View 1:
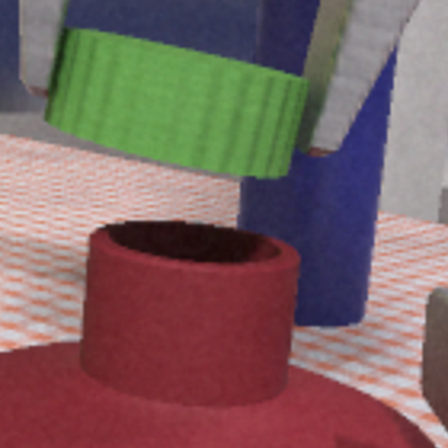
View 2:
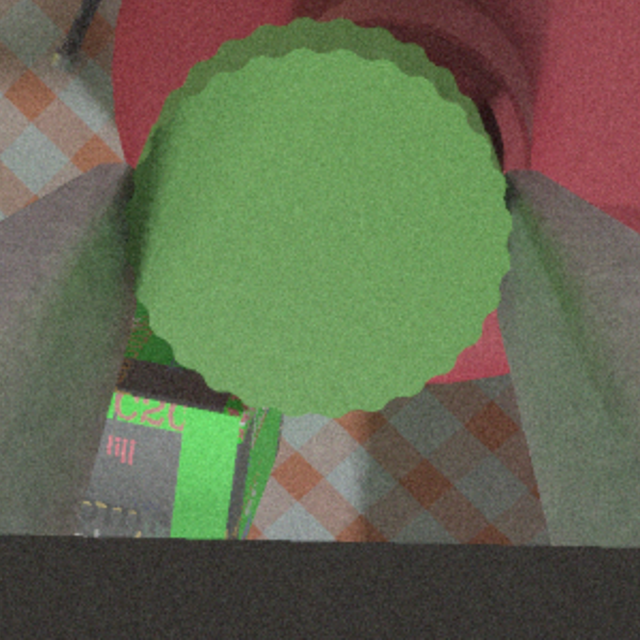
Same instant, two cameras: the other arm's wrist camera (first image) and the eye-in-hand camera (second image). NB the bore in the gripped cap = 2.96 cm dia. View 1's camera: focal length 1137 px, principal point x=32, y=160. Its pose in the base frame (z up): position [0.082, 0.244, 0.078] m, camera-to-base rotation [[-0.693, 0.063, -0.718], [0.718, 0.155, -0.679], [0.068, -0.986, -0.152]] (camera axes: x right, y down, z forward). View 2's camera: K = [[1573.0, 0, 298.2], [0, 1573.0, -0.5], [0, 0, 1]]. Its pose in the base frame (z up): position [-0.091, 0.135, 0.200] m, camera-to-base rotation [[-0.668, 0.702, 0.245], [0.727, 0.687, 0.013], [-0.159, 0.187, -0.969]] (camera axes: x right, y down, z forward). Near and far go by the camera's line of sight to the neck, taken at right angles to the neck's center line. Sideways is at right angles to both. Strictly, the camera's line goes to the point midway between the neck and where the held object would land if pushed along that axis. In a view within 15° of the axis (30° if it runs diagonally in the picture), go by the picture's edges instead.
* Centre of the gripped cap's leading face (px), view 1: x=164, y=144
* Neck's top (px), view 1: x=193, y=241
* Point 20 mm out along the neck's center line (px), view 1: x=207, y=98
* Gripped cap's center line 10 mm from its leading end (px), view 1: x=180, y=73
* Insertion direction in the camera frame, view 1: [-0.07, 0.99, 0.15]
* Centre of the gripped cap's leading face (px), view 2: x=318, y=191
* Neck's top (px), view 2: x=387, y=157
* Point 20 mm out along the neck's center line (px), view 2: x=364, y=220
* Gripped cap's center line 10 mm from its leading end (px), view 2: x=318, y=227
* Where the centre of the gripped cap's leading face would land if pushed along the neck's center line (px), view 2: x=337, y=152
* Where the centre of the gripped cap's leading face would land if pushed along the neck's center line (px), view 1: x=155, y=238
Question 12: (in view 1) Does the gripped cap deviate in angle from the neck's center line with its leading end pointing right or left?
Left
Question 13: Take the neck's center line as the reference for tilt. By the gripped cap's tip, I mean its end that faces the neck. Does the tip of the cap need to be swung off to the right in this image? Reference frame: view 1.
Yes.
